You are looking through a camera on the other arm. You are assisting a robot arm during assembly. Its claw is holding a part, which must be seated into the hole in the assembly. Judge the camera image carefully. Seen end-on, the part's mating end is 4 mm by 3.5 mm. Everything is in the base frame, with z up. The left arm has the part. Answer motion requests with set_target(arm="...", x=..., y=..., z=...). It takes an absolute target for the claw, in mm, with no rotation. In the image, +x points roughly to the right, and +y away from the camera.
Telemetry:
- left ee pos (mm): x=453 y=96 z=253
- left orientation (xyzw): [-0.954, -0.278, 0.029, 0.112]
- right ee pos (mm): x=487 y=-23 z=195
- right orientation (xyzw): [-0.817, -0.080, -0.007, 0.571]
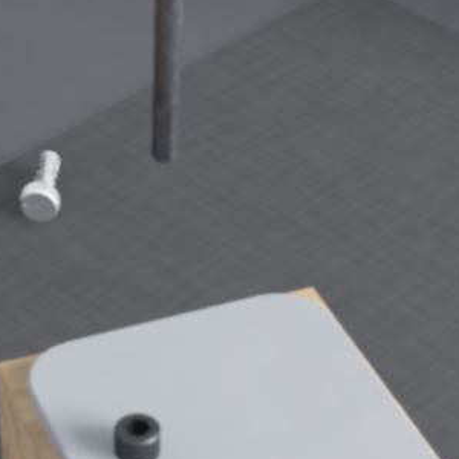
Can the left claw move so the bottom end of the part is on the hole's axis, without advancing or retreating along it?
set_target(arm="left", x=450, y=96, z=253)
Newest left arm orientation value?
[-0.954, -0.278, 0.029, 0.112]
